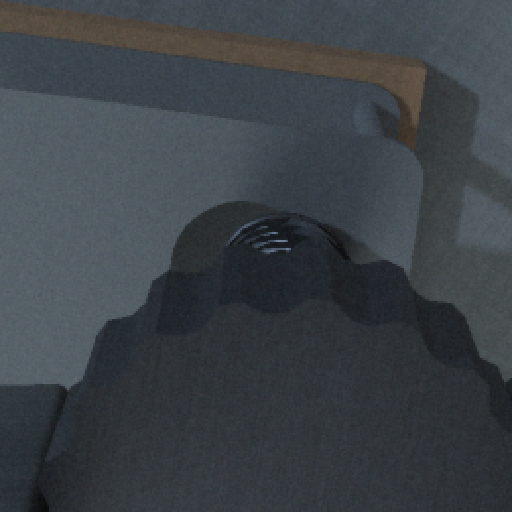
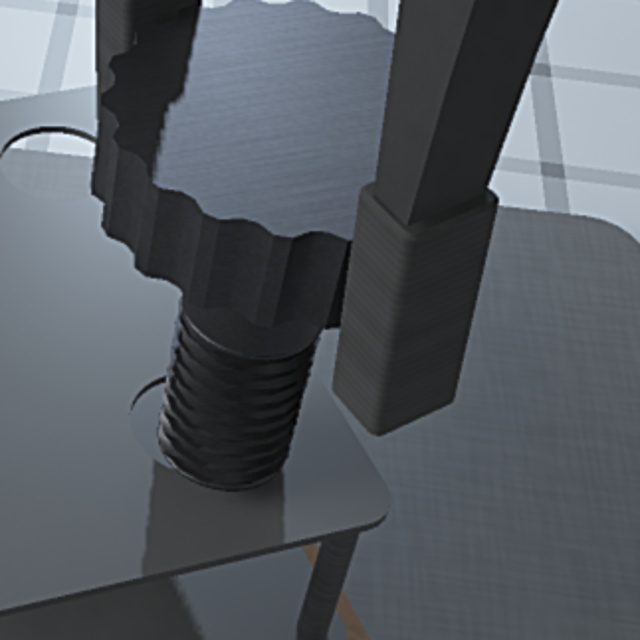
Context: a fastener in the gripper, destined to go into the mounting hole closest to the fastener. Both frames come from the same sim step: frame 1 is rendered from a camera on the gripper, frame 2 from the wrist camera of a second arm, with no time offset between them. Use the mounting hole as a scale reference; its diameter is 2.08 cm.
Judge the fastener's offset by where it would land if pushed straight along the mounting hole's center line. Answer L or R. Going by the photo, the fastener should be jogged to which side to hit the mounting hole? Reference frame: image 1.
L
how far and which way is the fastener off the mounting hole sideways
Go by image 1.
6.2 mm right
